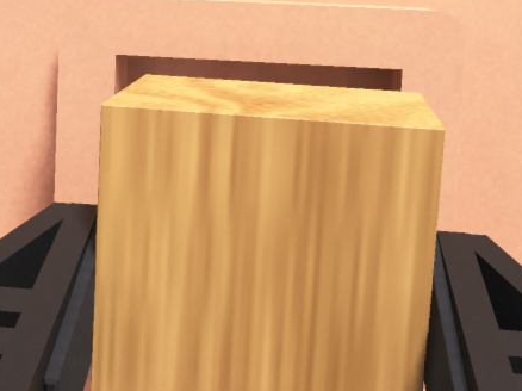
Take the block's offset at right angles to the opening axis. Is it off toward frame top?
Yes
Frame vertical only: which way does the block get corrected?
Toward the bottom
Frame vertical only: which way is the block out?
Toward the top
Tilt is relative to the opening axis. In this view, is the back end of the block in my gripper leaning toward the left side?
Yes
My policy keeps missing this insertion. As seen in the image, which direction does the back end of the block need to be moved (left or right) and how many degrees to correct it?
Right, 2 degrees
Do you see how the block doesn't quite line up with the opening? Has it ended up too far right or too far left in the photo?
It's ended up too far right.
